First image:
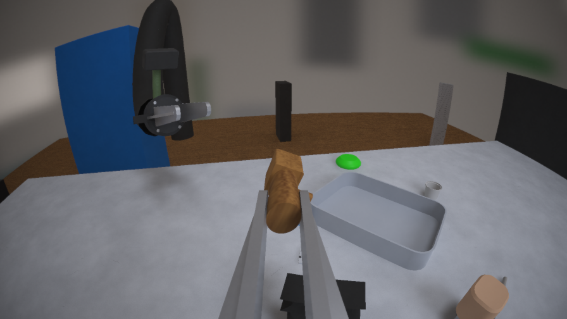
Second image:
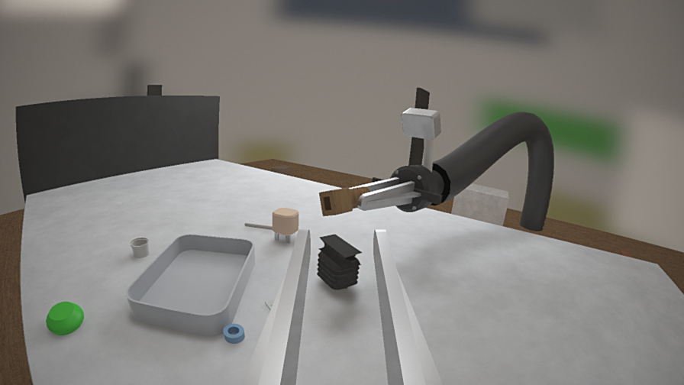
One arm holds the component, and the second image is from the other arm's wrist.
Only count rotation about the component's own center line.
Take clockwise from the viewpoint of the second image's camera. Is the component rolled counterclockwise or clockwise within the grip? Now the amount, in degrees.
counterclockwise, 21.0°
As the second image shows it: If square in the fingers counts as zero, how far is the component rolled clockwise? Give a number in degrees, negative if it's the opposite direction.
-21.0
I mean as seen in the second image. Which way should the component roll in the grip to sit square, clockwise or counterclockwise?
clockwise
